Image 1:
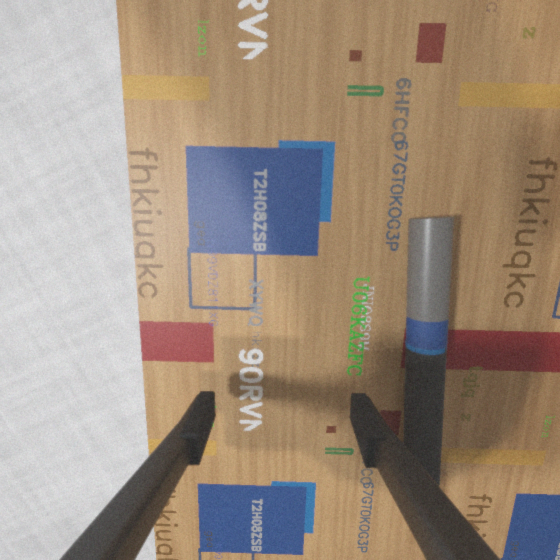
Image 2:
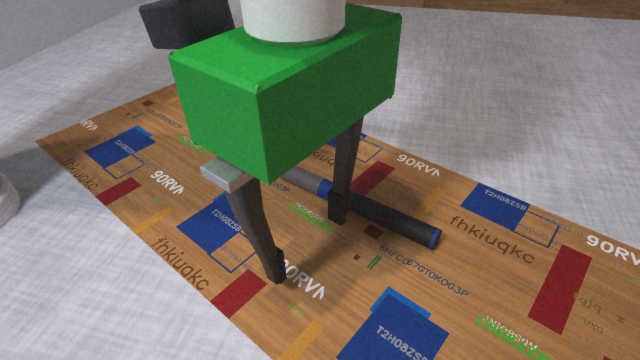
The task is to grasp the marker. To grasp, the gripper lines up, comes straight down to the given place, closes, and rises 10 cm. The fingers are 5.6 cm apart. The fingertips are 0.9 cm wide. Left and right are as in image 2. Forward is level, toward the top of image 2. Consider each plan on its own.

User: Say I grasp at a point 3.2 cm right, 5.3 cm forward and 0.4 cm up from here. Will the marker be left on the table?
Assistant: Yes.

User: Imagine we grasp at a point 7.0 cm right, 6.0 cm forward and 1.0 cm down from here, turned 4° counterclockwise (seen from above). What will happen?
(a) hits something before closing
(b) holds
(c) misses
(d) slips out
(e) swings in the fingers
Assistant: a

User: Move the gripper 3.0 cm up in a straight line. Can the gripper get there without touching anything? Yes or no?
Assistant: Yes

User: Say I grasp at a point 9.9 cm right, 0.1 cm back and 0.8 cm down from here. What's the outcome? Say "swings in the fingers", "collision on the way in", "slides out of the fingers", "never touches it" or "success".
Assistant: never touches it

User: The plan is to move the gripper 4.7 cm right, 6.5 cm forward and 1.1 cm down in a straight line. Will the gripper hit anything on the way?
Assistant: Yes

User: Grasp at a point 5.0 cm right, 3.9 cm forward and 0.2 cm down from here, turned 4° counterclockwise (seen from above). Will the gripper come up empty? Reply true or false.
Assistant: true

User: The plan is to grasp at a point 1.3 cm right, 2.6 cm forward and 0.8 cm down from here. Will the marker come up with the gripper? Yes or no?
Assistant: No

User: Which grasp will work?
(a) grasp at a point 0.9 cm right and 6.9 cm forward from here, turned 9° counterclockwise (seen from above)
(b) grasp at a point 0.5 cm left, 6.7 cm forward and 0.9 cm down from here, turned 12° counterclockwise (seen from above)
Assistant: (b)

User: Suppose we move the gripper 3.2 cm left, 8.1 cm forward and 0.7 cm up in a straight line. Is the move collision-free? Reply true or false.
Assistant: true

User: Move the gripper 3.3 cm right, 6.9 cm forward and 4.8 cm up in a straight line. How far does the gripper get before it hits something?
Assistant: All the way
